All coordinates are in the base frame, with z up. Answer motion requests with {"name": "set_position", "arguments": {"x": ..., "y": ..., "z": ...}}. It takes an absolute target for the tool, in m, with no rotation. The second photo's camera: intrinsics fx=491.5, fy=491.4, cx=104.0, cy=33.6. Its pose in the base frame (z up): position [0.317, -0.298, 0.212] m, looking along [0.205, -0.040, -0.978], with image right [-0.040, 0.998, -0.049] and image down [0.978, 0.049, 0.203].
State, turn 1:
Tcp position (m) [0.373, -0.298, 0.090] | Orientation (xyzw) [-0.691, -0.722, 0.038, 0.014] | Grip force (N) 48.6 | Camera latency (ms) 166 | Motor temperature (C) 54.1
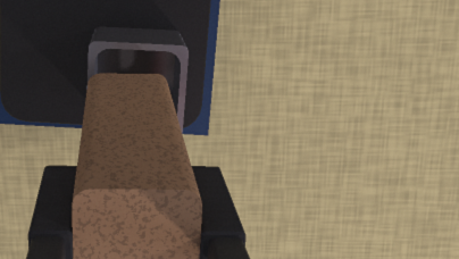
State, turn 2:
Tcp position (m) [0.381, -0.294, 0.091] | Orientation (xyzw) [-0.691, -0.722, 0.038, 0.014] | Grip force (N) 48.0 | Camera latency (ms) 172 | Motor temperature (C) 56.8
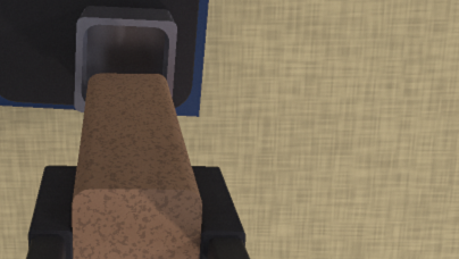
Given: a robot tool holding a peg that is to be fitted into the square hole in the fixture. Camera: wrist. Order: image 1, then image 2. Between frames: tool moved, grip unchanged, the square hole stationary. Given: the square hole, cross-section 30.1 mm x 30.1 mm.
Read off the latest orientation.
[-0.691, -0.722, 0.038, 0.014]
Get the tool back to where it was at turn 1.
{"name": "set_position", "arguments": {"x": 0.373, "y": -0.298, "z": 0.090}}
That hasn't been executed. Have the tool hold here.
{"name": "set_position", "arguments": {"x": 0.381, "y": -0.294, "z": 0.091}}
